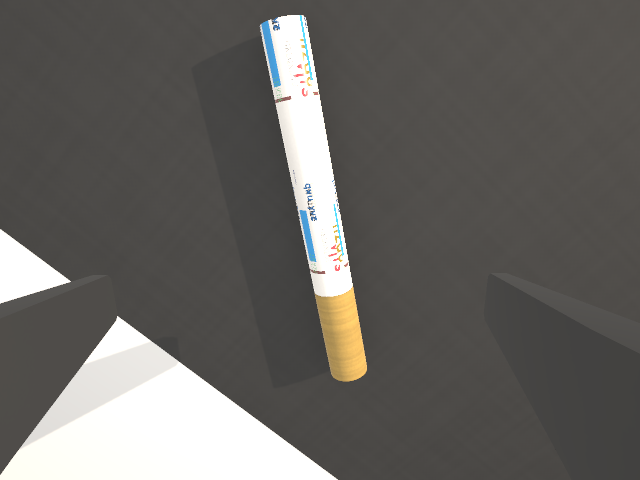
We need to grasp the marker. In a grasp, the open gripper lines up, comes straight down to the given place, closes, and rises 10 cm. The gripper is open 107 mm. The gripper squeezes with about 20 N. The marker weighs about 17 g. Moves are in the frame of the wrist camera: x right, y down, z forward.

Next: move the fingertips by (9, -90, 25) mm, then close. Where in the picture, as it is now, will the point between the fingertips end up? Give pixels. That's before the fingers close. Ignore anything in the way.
(328, 29)

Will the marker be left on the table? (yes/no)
no
